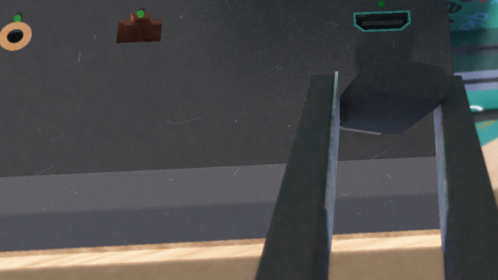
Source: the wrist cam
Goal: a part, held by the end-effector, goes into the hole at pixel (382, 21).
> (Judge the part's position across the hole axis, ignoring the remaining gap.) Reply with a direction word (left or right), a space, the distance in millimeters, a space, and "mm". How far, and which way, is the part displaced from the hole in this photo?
left 7 mm
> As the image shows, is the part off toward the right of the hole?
No
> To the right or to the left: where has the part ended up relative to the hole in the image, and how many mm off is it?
To the left, 7 mm
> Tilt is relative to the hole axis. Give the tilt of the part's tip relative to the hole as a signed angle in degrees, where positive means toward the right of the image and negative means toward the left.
-16°
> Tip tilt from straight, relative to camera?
9° away from the camera.
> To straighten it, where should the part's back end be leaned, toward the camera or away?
It should be leaned away from the camera.
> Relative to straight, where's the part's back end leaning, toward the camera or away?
It's leaning toward the camera.
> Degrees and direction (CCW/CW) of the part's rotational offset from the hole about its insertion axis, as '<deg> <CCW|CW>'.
6 CW
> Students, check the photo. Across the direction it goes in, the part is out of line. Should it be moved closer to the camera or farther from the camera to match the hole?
Farther
